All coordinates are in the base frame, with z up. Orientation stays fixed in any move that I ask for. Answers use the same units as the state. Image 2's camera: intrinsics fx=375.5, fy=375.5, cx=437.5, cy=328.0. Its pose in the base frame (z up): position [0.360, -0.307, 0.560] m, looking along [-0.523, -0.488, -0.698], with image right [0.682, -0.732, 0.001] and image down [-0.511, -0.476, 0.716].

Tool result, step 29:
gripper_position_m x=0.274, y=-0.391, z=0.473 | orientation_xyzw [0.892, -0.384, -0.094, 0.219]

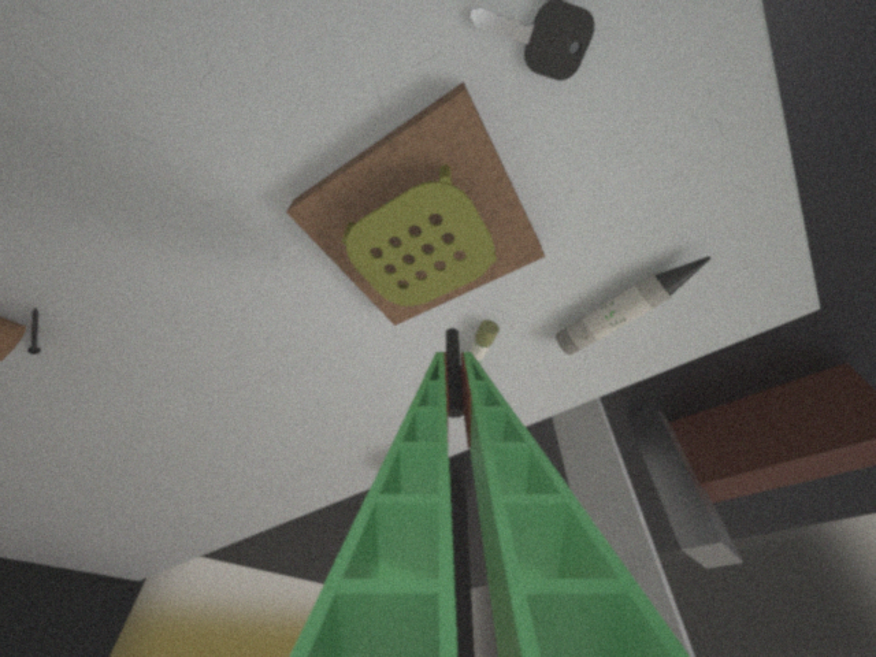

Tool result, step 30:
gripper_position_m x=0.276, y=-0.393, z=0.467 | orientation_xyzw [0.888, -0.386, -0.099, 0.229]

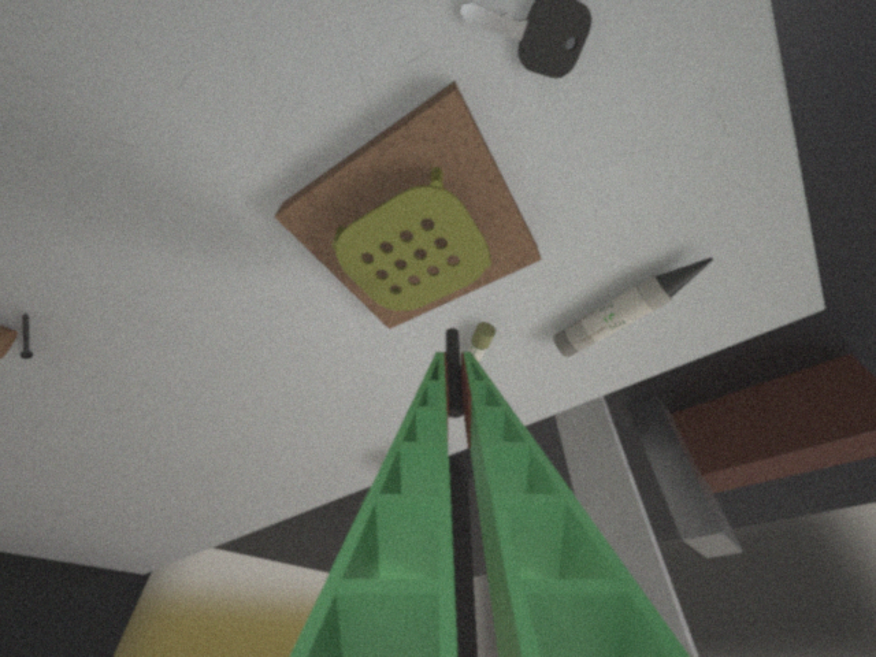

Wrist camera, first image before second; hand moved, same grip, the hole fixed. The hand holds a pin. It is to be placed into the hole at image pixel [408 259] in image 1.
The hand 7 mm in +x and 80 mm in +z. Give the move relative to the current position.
x=0.007, y=0.000, z=0.080
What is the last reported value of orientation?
[0.888, -0.386, -0.099, 0.229]
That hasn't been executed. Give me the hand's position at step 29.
x=0.274, y=-0.391, z=0.473
